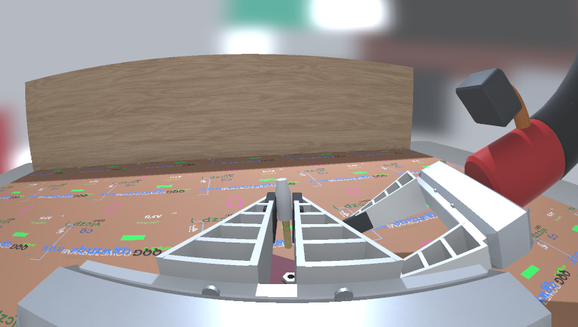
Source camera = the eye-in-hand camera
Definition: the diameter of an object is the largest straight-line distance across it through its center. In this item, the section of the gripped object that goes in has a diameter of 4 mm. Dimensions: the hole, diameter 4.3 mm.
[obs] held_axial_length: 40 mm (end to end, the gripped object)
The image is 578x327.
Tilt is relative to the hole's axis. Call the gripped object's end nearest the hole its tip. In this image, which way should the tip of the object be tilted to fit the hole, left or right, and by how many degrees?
Left, 5.1 degrees

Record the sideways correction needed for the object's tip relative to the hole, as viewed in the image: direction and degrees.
Left, 5.1°

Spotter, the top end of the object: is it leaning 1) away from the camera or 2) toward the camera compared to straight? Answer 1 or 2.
1

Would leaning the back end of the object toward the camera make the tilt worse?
No

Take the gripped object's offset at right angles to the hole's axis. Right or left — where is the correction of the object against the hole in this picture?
Right

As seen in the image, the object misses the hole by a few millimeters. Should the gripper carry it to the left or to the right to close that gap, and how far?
To the right, 1 mm
